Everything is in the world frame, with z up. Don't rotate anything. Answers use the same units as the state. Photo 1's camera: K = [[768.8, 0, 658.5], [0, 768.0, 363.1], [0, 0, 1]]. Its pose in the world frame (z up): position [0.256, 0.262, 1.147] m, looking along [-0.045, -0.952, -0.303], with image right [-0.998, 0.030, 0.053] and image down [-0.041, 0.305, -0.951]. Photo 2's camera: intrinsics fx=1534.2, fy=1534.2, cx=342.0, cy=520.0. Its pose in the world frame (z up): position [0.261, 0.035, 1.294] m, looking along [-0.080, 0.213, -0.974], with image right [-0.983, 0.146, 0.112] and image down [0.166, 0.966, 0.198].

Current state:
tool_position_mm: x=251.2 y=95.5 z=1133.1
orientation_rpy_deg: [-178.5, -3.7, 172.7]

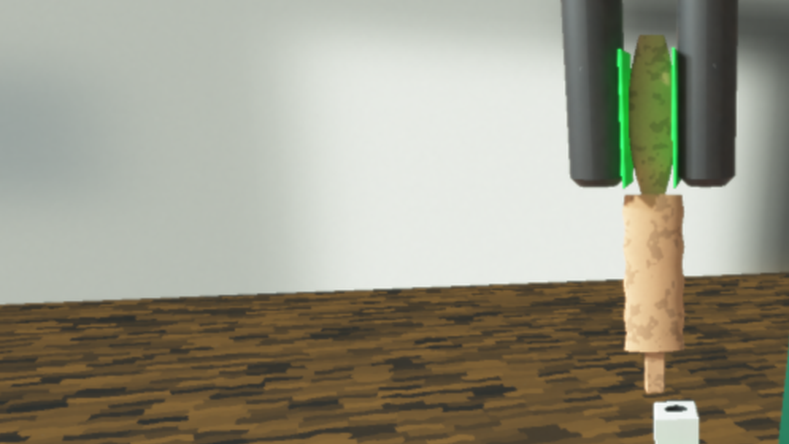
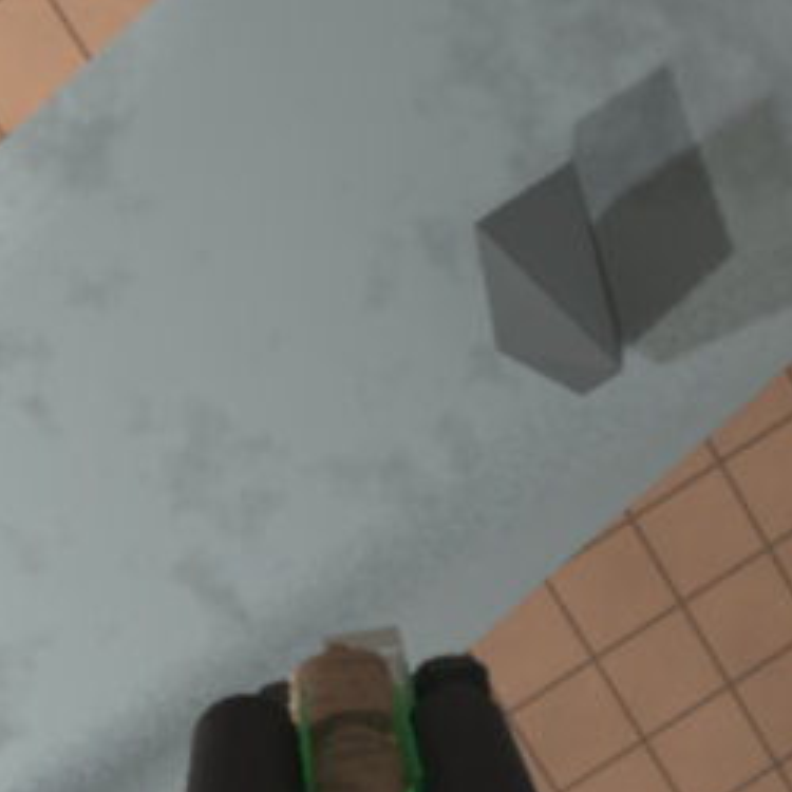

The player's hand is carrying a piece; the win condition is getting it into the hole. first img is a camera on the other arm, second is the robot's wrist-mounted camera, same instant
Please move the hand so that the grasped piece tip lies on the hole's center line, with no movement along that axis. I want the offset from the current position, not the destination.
x=-4.1 y=9.9 z=0.1
